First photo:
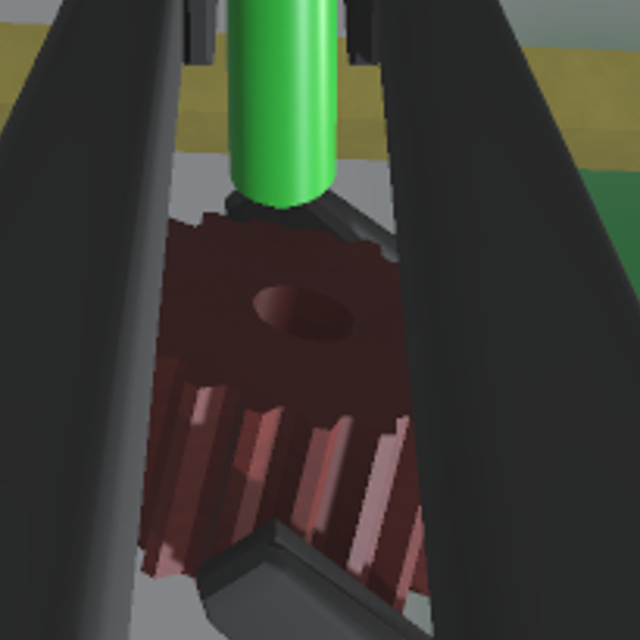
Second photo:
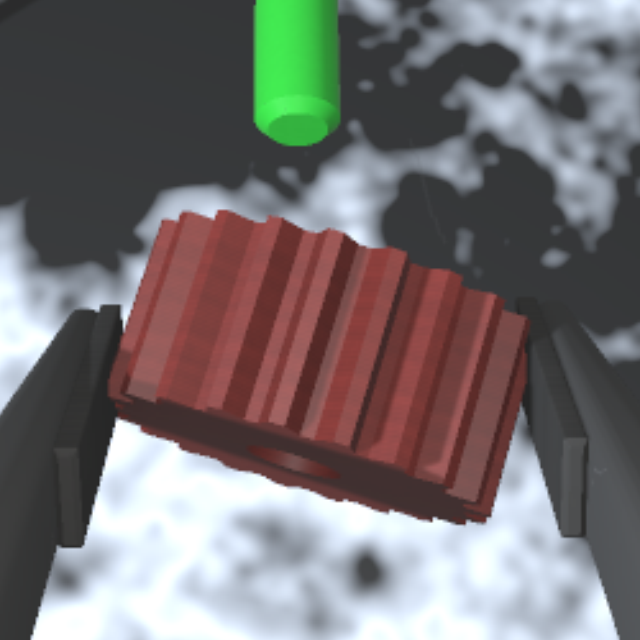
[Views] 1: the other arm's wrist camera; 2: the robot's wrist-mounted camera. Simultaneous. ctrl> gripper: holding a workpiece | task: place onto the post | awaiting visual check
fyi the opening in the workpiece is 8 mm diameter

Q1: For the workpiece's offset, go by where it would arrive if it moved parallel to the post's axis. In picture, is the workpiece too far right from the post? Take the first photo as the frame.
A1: Yes
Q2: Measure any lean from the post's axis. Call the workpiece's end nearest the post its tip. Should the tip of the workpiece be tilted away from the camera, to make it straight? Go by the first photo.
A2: No
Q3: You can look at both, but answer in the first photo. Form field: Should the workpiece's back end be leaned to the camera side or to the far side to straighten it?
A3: The back end should be leaned 18° to the far side.
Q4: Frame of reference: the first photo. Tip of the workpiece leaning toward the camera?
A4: No
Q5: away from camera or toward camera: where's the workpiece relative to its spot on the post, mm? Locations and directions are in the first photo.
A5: away from camera, 3.8 mm
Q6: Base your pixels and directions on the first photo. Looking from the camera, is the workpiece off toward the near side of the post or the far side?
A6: Far side
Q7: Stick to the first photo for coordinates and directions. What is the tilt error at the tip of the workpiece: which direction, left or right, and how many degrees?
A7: Right, 13°
